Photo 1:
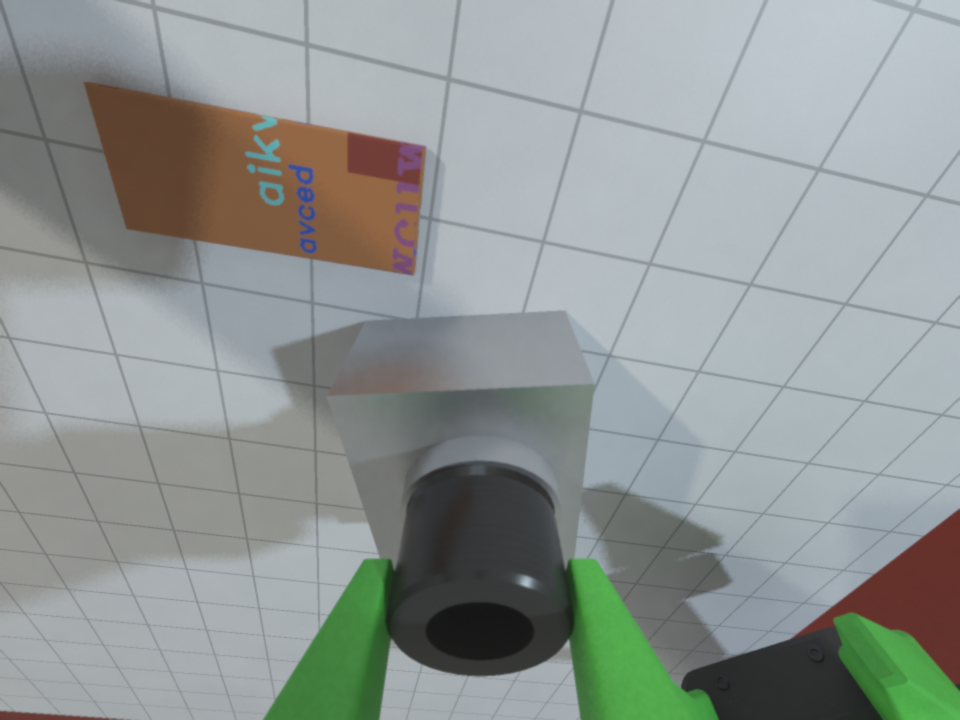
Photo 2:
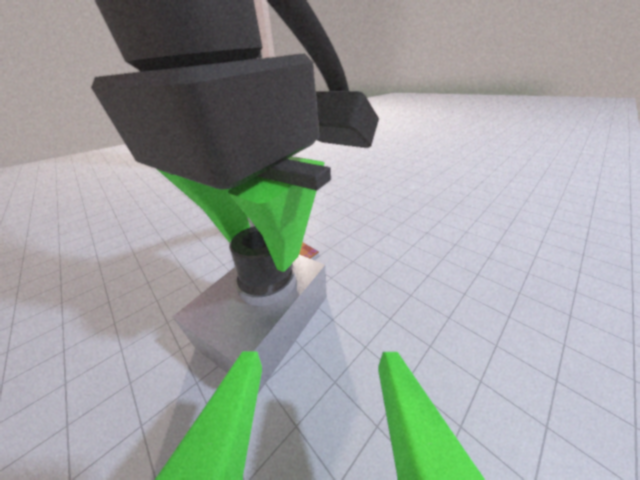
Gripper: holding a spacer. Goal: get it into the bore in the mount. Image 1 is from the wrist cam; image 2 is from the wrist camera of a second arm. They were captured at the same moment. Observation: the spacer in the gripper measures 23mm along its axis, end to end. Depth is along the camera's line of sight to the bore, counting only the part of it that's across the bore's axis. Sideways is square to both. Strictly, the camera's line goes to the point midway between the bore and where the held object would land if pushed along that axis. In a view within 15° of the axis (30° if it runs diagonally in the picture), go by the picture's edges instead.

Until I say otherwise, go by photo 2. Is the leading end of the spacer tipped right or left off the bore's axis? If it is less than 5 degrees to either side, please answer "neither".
neither
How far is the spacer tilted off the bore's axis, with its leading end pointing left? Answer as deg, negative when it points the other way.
2.3
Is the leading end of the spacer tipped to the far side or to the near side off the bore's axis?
Near side
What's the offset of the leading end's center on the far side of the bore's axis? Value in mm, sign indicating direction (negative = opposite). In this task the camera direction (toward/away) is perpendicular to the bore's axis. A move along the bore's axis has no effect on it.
1
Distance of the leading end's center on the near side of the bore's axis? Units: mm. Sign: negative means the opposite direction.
-1
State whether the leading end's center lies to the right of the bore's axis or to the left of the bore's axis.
Right
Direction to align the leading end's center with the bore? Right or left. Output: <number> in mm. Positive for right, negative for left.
-1
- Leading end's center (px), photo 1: (480, 529)
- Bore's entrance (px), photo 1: (480, 517)
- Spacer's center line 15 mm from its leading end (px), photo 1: (480, 591)
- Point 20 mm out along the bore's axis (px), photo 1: (480, 599)
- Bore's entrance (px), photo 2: (264, 273)
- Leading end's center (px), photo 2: (265, 267)
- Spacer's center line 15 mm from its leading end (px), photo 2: (261, 249)
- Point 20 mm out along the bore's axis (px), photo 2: (258, 251)
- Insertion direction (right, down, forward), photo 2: [0.05, 0.80, 0.60]
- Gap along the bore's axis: 5 mm
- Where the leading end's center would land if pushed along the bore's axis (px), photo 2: (266, 272)
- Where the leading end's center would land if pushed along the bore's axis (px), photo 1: (480, 513)
